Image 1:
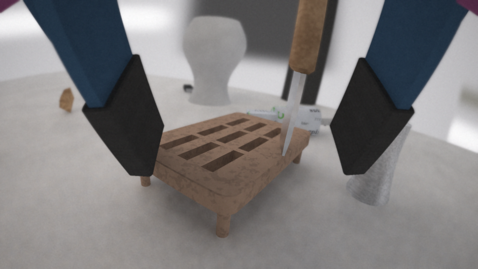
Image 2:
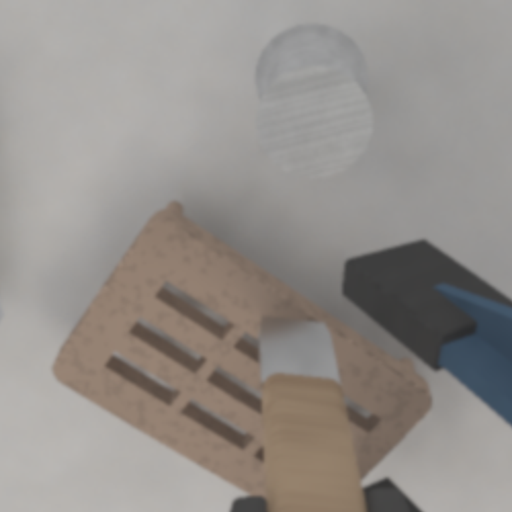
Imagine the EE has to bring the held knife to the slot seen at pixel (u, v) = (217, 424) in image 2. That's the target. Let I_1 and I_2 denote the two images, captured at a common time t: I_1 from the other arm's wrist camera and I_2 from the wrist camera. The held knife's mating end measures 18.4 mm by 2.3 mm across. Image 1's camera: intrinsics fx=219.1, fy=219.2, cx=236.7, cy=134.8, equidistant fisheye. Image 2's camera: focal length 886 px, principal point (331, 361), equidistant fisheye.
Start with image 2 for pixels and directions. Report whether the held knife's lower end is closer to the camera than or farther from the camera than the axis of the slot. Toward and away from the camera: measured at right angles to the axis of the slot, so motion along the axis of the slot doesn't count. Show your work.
Image 2: tip at (292, 321), slot at (217, 424)
Image 1: tip at (281, 148), slot at (213, 130)
Let g be the gap along the axis, d the offset away from image 2's camera, and s the offset to the right in image 2
s ≈ 18.2 mm
In image 2 it looks -29.7 mm out along the axis: 0.57 g + 0.82 d - 0.05 s = -29.7
In image 1 it looks -6.4 mm out along the axis: 0.95 g + 0.04 d - 0.32 s = -6.4
Solving: g = 0.9 mm, d = -35.7 mm
Final answer: Closer

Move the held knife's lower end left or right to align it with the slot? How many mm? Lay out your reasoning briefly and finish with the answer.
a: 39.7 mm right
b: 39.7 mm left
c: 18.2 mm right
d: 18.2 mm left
Tip at (292, 321), slot at (217, 424)
Gap along the axis ≈ 1.0 mm
Pushed straight in, it lands at (292, 319)
Its miss has a component of 66.2 px right
Scale that way ≈ 3.63 px/mm
Offset = 66.2 / 3.63 = 18.2 mm
Final answer: d

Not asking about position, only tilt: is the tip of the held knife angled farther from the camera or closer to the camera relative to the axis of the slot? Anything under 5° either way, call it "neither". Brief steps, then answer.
Tip at (292, 321)
50 mm back along its center line: (304, 419)
If it were straight, that would be at (291, 429)
The difference has a component of 10.5 px closer to the camera
At about 3.84 px/mm, that's 10.5 / 3.84 = 2.7 mm
Its rear end leans asin(2.7 / 50) = 3° that way, so its tip points farther from the camera
Final answer: neither

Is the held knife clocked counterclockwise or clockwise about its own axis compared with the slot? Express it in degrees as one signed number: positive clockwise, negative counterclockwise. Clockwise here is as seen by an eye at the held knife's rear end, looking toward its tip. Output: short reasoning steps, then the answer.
Across its tip, its midline runs from (261, 317) to (323, 325)
Matched to the slot, that would run from (267, 304) to (317, 337)
So it's rolled about 28° counterclockwise
Final answer: -28

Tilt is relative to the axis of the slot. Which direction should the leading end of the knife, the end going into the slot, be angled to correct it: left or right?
right
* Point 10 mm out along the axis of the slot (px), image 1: (214, 112)
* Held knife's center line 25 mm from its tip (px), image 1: (293, 98)
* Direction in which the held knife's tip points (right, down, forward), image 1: [-0.15, 0.91, 0.39]
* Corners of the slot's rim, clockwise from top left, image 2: (191, 398), (255, 437), (243, 450), (179, 412)
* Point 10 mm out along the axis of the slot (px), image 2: (215, 445)
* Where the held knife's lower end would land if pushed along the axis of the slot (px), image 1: (281, 149)

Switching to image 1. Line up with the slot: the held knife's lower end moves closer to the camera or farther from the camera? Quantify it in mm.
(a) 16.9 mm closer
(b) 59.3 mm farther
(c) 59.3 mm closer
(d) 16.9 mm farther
d

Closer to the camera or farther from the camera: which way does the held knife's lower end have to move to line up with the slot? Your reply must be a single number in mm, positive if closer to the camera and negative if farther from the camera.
-16.9
